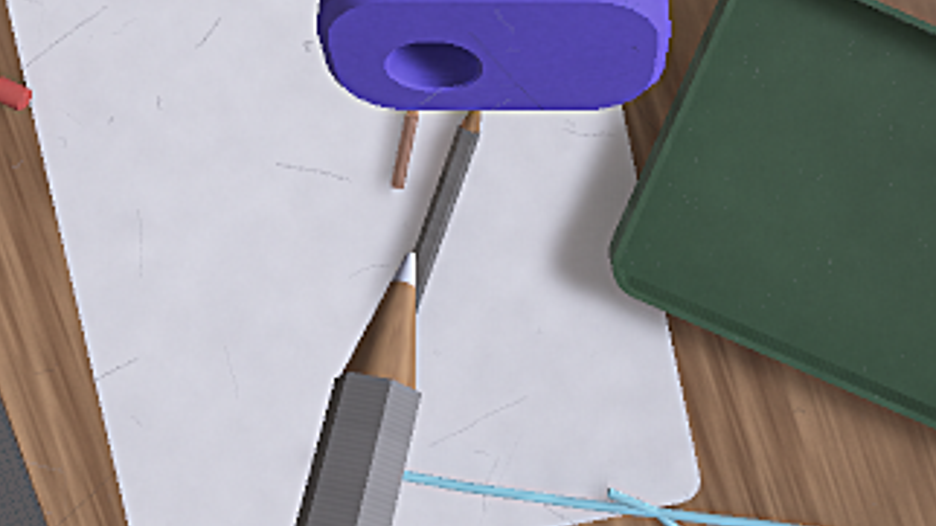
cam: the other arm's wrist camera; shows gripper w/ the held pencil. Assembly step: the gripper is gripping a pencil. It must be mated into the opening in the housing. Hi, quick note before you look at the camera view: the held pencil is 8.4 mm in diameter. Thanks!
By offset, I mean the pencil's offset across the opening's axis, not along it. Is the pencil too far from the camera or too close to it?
Too far from the camera, by 6.6 mm.
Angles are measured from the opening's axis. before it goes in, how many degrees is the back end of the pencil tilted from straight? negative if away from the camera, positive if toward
-4°
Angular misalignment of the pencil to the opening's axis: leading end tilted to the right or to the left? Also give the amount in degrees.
right, 10°
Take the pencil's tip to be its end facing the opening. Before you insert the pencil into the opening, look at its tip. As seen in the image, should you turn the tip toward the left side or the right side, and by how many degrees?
The left side, 10 degrees
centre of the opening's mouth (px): [433, 67]
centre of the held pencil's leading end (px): [410, 253]
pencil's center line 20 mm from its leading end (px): [356, 471]
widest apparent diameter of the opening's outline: 93 px
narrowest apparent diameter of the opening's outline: 47 px
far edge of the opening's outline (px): [432, 90]
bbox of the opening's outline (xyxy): [387, 43, 479, 90]
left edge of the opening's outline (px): [387, 64]
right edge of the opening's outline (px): [480, 70]
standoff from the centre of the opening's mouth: 17.5 mm
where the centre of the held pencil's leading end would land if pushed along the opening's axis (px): [421, 97]
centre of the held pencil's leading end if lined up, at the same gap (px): [423, 228]
